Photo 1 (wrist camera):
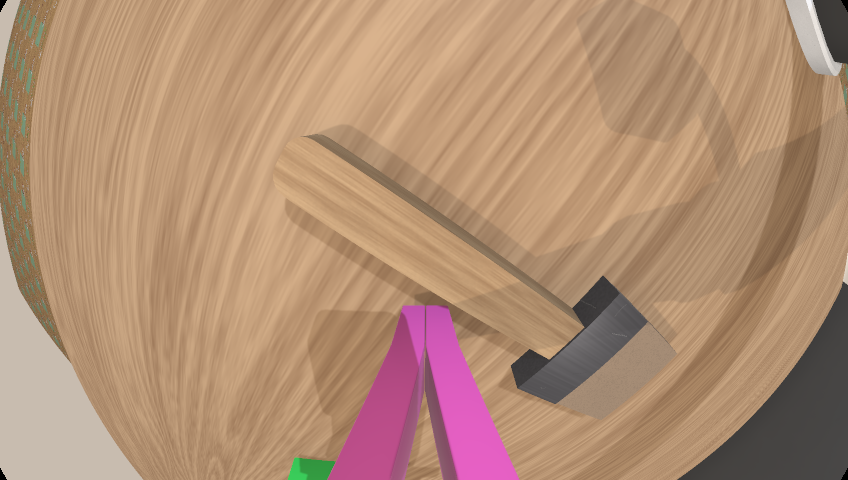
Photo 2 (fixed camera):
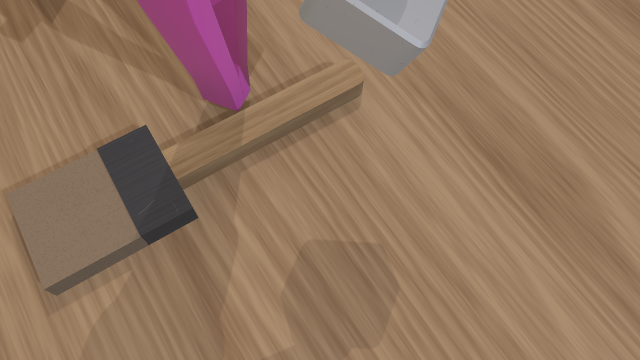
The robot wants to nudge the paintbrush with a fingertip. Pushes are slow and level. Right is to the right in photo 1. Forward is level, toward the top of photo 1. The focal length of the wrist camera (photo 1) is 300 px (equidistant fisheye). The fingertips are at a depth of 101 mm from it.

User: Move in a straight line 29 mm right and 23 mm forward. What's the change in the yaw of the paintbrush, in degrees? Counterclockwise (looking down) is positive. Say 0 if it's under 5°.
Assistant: -20
